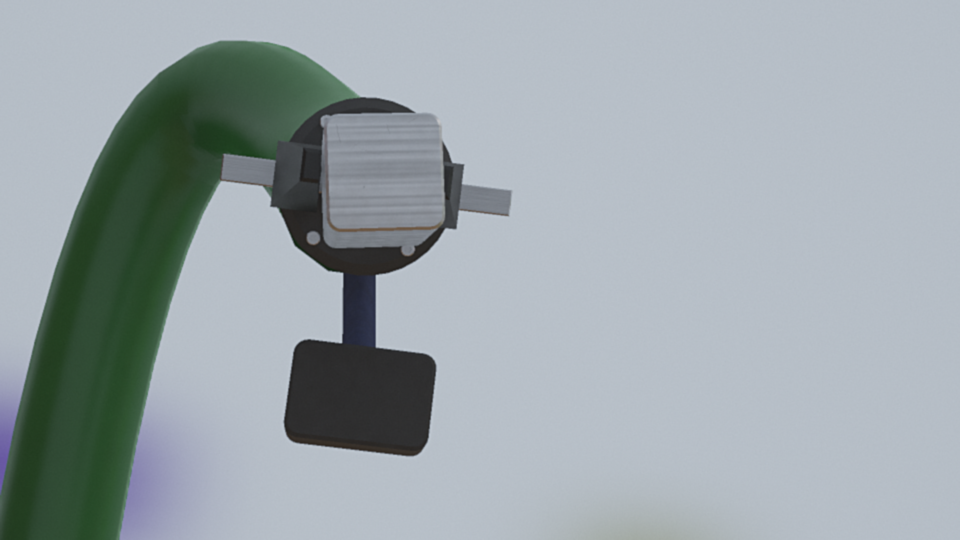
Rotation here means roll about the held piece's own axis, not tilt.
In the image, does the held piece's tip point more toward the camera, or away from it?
Toward
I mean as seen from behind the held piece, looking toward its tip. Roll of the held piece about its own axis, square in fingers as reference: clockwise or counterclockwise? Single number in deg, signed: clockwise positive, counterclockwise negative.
9
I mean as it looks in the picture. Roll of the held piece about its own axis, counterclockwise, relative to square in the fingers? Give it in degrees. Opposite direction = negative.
9
